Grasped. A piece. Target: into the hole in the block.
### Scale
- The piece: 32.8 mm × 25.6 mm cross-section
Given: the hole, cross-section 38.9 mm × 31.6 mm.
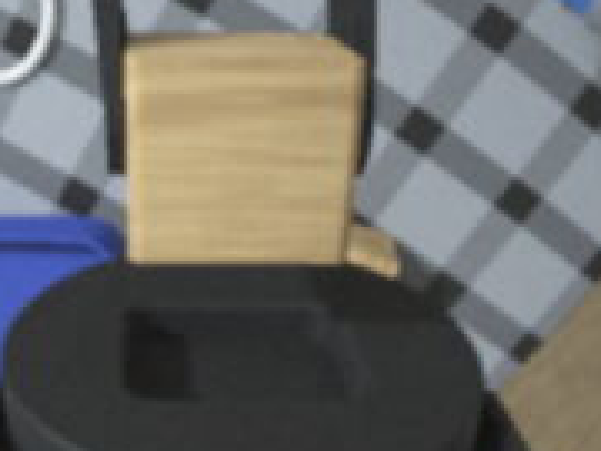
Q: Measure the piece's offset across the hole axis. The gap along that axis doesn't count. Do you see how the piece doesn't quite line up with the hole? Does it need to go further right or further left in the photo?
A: It needs to go further right.
